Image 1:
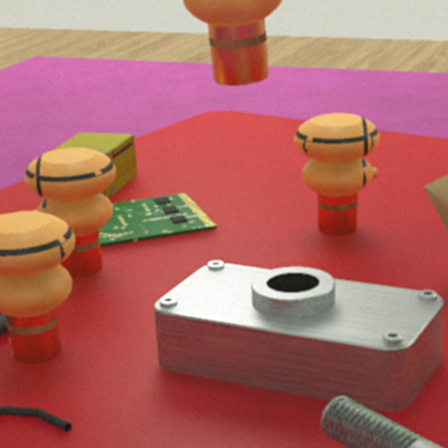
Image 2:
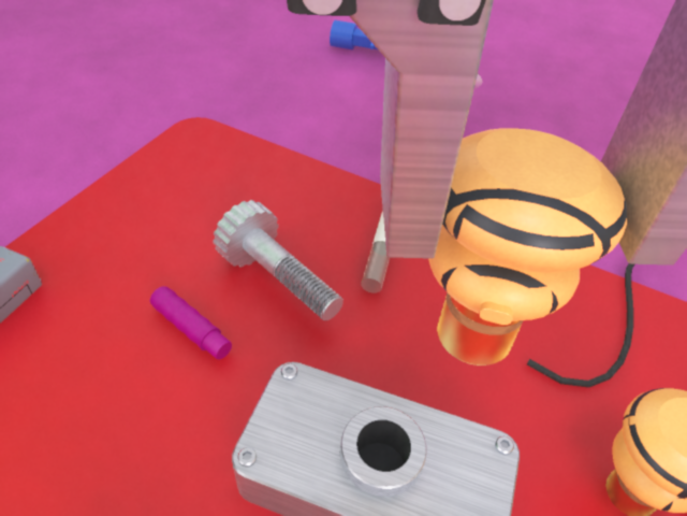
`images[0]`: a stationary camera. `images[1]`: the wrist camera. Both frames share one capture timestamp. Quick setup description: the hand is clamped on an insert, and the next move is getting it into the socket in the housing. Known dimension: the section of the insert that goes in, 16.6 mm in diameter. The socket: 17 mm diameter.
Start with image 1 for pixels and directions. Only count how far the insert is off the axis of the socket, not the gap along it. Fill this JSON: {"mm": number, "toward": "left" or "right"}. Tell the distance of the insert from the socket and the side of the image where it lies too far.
{"mm": 13.2, "toward": "left"}
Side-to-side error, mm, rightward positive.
-13.2 mm
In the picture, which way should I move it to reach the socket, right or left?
right
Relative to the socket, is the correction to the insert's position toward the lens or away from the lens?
Toward the lens
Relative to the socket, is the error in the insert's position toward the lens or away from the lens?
Away from the lens
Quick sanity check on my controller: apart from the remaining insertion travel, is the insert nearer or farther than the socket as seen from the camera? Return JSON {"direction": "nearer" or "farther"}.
{"direction": "farther"}
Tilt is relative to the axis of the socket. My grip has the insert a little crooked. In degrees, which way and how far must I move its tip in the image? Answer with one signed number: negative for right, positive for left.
2°
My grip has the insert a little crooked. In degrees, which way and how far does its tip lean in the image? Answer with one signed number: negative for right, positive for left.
-2°
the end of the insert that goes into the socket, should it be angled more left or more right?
left
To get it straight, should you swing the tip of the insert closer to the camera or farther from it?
closer
